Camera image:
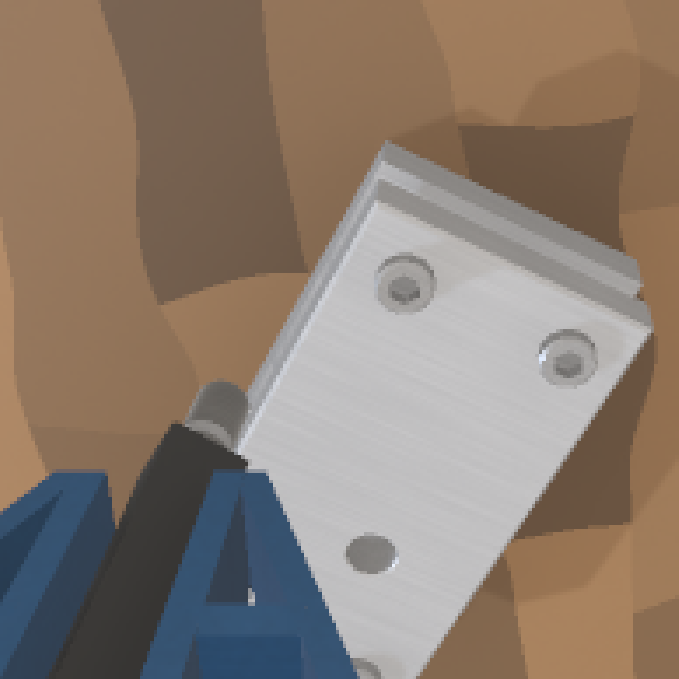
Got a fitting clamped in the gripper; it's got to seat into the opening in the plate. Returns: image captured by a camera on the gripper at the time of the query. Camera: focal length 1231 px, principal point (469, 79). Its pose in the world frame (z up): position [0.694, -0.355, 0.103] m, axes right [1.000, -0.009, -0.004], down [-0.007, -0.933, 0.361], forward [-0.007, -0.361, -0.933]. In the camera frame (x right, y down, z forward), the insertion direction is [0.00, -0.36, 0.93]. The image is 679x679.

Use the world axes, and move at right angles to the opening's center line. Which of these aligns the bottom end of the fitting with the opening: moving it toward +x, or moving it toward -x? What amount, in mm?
+x, 10.1 mm

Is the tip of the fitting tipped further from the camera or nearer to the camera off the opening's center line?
nearer

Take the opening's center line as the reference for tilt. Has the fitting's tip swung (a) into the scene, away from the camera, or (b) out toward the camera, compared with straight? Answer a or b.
b

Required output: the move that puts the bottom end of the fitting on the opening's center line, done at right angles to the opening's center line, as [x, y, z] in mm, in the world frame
[10.1, -24.0, 0.0]

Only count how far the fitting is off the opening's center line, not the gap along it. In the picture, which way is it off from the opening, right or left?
left

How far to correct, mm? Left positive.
-14.9 mm

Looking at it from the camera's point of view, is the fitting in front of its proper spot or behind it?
front

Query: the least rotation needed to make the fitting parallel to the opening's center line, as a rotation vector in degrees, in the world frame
[-1, 5, 0]

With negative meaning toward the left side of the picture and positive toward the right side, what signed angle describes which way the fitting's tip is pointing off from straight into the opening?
+4°
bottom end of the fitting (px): (223, 401)
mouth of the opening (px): (371, 555)
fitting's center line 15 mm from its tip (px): (164, 536)
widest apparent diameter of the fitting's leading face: 54 px
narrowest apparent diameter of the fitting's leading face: 43 px
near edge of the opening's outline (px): (376, 535)
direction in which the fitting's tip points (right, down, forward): [0.09, -0.37, 0.93]
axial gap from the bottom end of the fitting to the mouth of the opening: 9.5 mm
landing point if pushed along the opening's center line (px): (244, 335)
